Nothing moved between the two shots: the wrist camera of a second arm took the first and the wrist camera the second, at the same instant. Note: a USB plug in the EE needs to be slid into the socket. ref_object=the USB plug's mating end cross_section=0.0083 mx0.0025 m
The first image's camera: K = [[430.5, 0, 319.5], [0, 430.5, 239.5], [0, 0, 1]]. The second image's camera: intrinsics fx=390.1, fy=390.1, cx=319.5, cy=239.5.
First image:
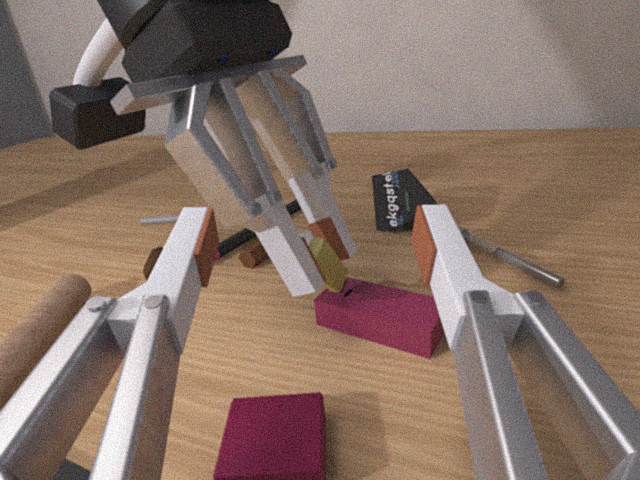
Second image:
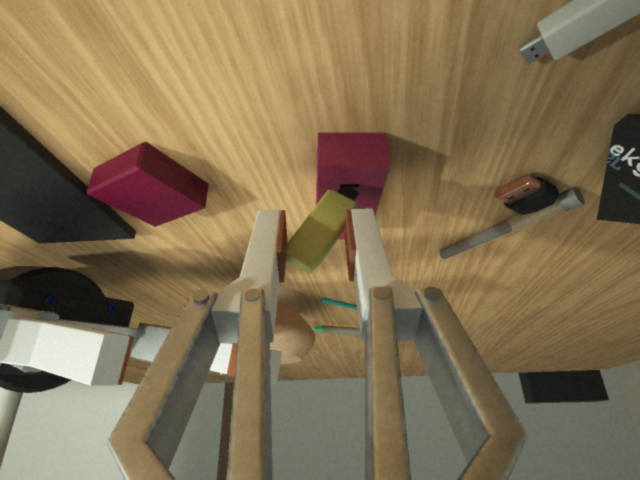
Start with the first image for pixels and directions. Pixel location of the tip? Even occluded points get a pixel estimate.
(343, 286)
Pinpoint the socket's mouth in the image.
(348, 293)
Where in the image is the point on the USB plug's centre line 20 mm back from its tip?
(329, 269)
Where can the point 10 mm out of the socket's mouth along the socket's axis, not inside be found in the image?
(346, 277)
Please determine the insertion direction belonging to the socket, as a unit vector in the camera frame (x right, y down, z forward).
[0.10, 0.90, 0.43]
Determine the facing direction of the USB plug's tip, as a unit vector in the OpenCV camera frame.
[0.39, 0.53, 0.75]
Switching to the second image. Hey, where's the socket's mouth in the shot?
(349, 185)
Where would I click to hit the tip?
(351, 189)
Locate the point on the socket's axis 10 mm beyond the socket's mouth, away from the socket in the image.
(350, 205)
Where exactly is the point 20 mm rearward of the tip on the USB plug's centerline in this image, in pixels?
(326, 223)
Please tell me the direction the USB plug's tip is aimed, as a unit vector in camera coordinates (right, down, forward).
[0.53, -0.74, 0.41]
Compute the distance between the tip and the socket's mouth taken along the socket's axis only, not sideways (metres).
0.0039
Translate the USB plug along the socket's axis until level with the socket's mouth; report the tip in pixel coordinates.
(350, 181)
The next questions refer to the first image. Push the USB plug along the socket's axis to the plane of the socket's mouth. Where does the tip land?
(343, 291)
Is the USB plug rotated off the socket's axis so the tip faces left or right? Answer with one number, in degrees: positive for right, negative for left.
18
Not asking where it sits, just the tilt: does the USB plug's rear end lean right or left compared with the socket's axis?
left
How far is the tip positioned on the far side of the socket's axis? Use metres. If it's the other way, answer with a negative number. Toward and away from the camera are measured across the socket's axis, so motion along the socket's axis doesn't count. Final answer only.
0.0016
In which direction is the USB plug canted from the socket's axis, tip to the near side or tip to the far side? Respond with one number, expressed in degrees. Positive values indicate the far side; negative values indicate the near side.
28
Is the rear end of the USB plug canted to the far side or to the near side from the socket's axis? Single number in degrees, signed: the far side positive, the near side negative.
-28
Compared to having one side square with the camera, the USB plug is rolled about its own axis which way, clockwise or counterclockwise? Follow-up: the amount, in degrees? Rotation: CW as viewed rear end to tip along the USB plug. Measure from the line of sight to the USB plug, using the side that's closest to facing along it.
Unclear from this view: somewhere between 22° counterclockwise and 52° counterclockwise. A closer look or another angle would help.
